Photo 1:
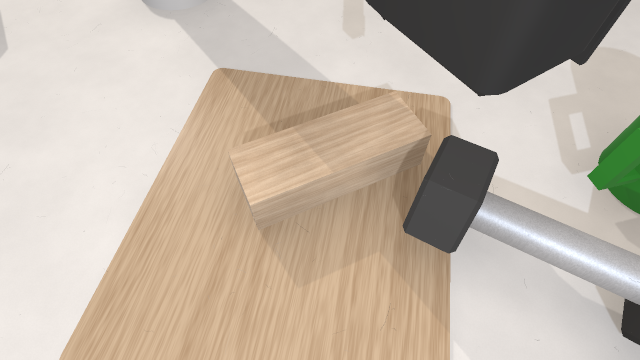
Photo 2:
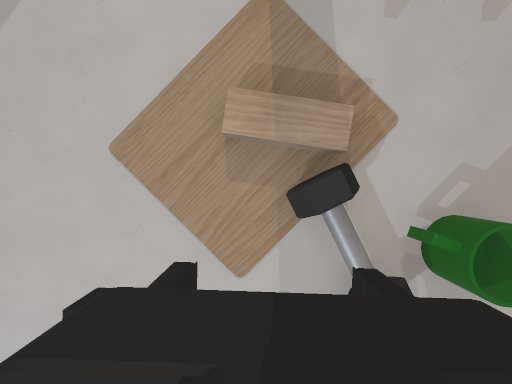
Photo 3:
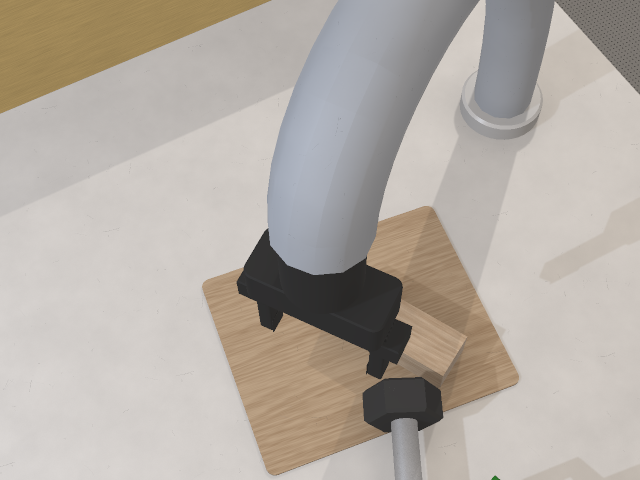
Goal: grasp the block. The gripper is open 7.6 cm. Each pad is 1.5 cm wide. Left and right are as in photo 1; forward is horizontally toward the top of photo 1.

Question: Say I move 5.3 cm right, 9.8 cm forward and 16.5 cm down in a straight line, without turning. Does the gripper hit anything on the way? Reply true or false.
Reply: true
